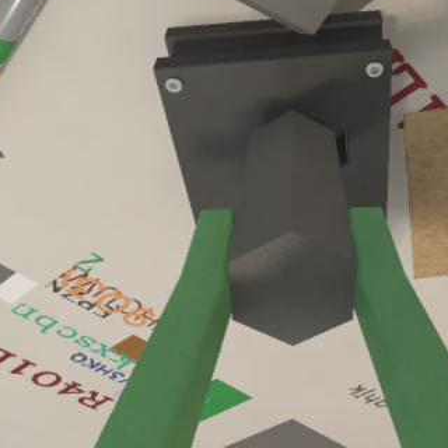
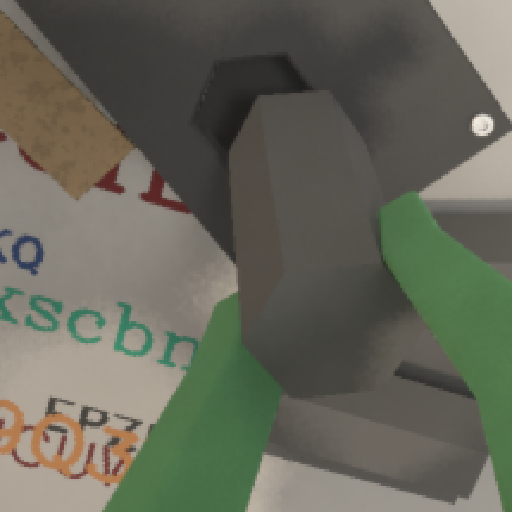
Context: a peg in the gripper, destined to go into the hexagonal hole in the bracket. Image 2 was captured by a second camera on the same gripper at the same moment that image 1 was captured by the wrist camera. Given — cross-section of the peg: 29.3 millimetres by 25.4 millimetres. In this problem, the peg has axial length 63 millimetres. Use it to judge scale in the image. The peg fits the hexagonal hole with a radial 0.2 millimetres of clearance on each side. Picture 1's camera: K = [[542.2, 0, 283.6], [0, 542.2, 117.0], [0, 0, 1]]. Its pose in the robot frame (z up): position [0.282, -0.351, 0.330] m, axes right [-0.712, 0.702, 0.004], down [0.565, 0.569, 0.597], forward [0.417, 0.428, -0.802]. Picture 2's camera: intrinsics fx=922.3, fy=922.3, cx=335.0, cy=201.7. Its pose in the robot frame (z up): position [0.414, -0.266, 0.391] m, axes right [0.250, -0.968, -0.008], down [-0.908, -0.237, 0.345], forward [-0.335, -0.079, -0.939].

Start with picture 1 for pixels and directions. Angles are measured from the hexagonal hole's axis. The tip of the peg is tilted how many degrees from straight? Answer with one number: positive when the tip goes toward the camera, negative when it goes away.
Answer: -14°
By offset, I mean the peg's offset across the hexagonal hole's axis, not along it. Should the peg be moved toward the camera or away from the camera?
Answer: away from the camera
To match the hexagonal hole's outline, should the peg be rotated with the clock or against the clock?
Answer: against
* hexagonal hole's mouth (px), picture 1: [309, 150]
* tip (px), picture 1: [292, 153]
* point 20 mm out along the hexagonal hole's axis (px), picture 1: [311, 192]
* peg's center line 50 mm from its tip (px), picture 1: [292, 253]
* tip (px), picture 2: [296, 147]
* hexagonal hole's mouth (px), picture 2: [258, 116]
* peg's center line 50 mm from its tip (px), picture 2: [325, 286]
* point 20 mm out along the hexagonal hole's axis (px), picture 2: [250, 142]
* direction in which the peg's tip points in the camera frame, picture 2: [-0.13, -0.52, 0.85]
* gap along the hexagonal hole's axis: 11.1 mm
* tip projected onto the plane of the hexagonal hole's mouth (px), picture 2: [299, 133]
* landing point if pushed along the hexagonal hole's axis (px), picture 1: [292, 131]
